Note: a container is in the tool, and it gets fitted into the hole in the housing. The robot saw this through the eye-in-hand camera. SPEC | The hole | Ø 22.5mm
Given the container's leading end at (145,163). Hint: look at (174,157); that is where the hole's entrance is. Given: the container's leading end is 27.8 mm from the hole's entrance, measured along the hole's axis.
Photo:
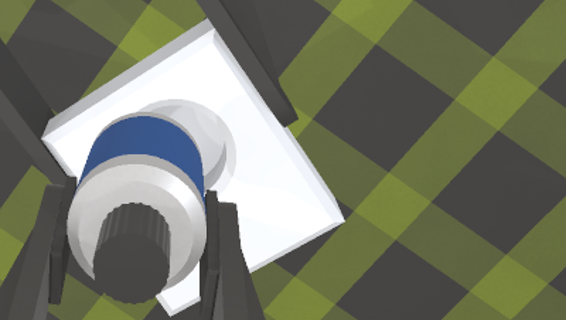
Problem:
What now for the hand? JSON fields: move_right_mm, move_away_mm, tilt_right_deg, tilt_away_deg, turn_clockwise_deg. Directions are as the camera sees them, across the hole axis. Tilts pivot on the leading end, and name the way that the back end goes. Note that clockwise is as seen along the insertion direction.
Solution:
{"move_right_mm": 5.9, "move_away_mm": 8.6, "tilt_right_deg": 1, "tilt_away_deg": 3, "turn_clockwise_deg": 0}
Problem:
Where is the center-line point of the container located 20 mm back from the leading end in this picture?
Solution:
(140,199)
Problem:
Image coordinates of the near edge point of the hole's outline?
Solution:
(176,107)
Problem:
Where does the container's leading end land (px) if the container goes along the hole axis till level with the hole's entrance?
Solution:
(149,118)
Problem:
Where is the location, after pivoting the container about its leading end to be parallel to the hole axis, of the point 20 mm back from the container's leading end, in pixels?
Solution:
(141,205)
